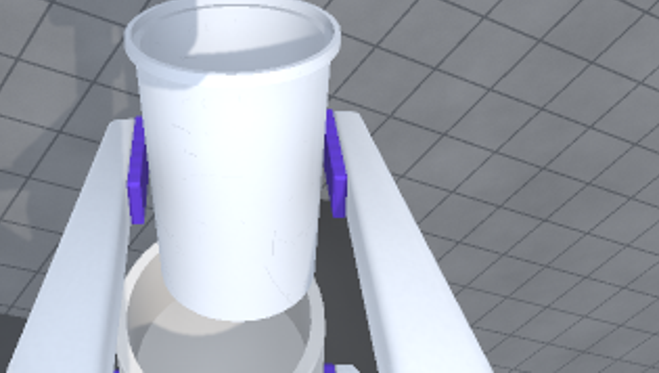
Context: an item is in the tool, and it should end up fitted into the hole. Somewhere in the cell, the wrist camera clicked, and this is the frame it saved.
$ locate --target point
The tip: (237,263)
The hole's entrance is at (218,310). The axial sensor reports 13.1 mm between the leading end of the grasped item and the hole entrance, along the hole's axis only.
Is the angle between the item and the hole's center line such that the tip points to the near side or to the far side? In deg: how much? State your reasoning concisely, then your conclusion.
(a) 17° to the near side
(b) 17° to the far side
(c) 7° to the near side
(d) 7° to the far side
Tip at (237,263)
30 mm back along its center line: (233,109)
If it were straight, that would be at (232,142)
The difference has a component of 38.4 px to the far side
At about 4.46 px/mm, that's 38.4 / 4.46 = 8.6 mm
Its back end leans asin(8.6 / 30) = 17° that way, so its tip points to the near side
Answer: a

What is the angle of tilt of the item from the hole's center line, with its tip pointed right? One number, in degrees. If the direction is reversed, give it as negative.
-1

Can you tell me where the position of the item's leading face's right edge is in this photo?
(313,261)

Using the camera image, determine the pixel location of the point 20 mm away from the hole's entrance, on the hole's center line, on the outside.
(214,238)

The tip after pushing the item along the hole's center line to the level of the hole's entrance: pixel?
(239,309)
